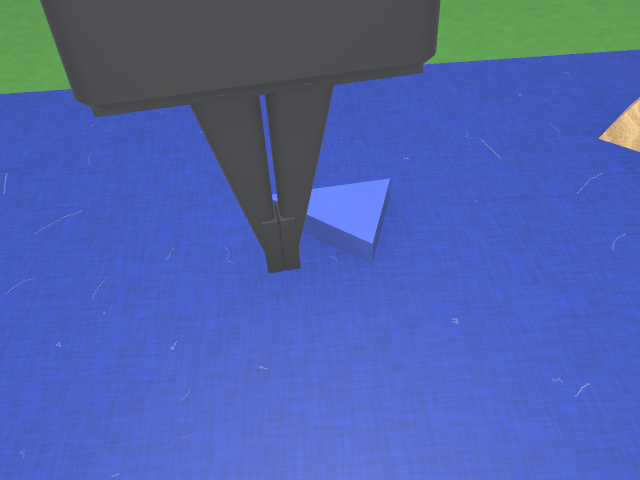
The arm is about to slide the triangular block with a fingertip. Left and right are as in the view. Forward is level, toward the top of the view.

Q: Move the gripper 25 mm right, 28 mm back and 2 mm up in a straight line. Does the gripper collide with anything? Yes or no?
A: No
